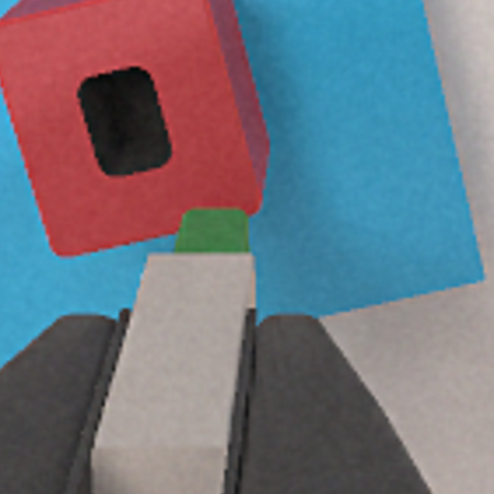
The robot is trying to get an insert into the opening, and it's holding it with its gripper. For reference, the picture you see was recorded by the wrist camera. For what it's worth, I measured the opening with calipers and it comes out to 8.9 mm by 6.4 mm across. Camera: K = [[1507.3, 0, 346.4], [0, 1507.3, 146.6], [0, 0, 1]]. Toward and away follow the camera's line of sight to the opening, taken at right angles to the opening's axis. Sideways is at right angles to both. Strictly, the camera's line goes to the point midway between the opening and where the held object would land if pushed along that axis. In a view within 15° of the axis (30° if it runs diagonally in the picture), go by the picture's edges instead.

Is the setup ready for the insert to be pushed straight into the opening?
No. Swing the insert's back end 5° to the near side, pivoting on its tip. Roll it 13° counterclockwise, as seen from its back end. Shift the insert 10.6 mm left and 7.0 mm to the near side. Then slide it straight in.
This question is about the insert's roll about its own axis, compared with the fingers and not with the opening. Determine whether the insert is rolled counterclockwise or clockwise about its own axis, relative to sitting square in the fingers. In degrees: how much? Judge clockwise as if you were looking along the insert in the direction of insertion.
0°
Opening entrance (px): [125, 122]
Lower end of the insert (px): [216, 251]
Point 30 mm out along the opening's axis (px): [60, 245]
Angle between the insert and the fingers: 0°
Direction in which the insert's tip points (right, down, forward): [0.00, -0.35, 0.94]
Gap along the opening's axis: 2.6 mm
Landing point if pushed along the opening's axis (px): [219, 240]
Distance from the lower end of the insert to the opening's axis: 12.7 mm
